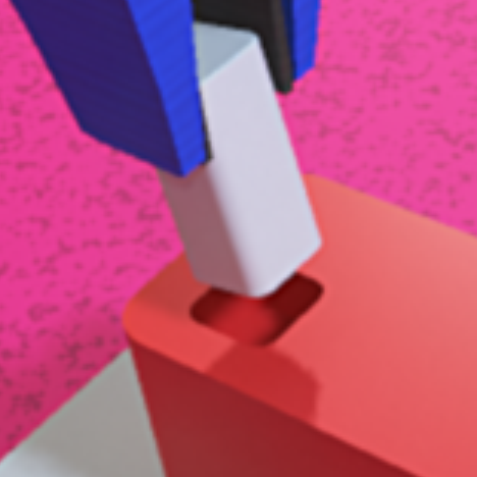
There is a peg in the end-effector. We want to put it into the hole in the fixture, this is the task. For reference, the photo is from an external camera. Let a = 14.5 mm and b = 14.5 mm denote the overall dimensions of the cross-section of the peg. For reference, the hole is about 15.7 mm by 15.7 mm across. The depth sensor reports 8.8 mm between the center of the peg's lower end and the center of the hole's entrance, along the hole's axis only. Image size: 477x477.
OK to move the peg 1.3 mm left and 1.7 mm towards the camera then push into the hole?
Not yet. That move goes the wrong way. Tilt the peg's top 5.6 degrees right and 6.9 degrees towards the camera, pivoting on its bottom. Move the peg 1.3 mm left and 1.7 mm away from the camera. Then slide it straight in.
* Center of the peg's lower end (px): (257, 259)
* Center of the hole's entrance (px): (256, 300)
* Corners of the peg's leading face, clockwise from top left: (186, 279), (252, 220), (329, 240), (262, 301)
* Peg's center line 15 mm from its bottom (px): (227, 171)
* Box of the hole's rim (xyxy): [179, 251, 333, 353]
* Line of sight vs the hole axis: 48.8 degrees
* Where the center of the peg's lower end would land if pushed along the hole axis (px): (267, 306)
